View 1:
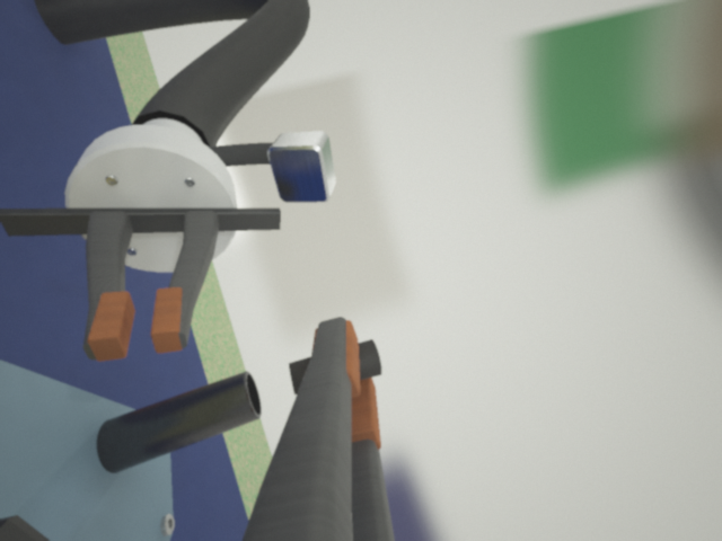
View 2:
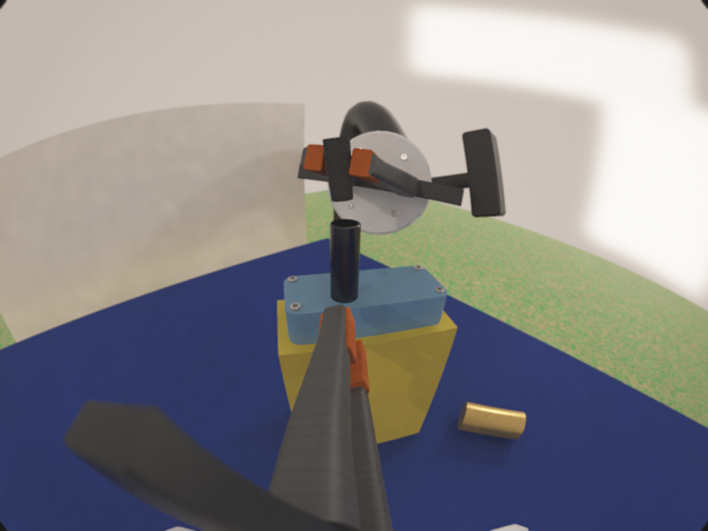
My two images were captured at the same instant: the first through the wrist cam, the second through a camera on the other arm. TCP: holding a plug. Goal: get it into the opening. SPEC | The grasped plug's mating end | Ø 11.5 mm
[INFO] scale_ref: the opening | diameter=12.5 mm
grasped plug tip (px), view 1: (291, 378)
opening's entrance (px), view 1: (253, 394)
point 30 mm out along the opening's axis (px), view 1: (346, 360)
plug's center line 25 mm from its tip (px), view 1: (366, 359)
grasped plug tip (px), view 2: (342, 199)
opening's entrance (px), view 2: (345, 223)
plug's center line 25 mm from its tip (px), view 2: (336, 145)
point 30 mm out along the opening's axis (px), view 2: (346, 160)
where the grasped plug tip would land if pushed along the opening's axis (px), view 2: (341, 223)
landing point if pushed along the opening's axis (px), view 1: (255, 392)
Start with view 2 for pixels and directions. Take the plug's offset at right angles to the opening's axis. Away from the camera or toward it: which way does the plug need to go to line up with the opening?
away
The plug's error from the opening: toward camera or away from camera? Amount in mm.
Toward camera, 1.6 mm.
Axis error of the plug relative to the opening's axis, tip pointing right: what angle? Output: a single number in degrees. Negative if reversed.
+7
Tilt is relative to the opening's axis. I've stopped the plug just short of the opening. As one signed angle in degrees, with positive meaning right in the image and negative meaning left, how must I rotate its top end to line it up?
7°
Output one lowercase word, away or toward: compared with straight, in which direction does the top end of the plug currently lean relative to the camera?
away
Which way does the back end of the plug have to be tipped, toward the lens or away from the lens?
Toward the lens
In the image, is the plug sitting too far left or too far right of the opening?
Left
